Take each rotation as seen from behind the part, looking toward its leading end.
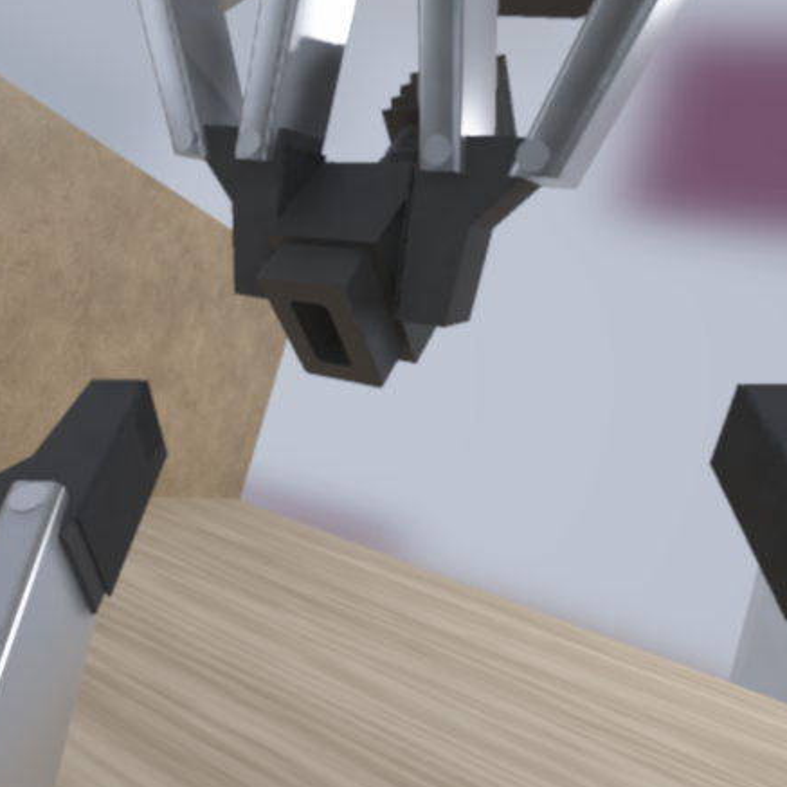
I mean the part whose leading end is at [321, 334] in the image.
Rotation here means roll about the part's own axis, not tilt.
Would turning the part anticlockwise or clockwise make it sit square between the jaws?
Anticlockwise
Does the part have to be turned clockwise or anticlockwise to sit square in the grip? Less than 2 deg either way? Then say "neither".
Anticlockwise
